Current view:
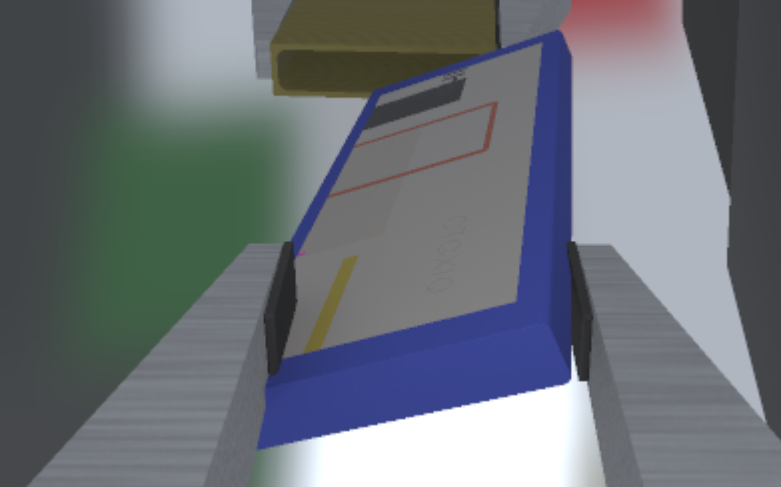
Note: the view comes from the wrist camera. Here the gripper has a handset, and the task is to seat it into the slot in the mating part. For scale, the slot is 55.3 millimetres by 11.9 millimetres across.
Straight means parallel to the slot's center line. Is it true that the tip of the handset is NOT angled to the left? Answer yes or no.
yes
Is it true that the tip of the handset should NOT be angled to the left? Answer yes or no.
no
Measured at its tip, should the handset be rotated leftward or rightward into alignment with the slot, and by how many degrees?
Leftward, 7°
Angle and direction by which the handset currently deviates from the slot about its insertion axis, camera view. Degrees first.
23° counterclockwise
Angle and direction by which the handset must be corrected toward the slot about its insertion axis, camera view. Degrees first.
23° clockwise
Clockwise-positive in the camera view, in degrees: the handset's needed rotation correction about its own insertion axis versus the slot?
23°
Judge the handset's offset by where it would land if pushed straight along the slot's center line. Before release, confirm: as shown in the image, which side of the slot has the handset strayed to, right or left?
Right
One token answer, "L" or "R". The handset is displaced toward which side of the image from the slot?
R
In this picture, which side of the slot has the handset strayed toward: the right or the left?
It has strayed toward the right.
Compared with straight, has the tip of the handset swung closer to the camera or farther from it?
farther
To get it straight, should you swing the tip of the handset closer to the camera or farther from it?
closer
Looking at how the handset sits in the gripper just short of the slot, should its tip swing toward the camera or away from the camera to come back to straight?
Its tip should swing 2° toward the camera.
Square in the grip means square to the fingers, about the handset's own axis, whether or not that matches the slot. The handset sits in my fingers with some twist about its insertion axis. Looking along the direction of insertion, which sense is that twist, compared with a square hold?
Counterclockwise
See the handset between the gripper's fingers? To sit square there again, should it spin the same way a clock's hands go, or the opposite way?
It should spin the same way as a clock's hands, by 23°.
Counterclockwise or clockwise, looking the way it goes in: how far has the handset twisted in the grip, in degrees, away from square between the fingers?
counterclockwise, 23 degrees
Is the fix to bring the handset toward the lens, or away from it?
Away from the lens, 5 mm.
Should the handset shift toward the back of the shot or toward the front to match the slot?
Toward the back
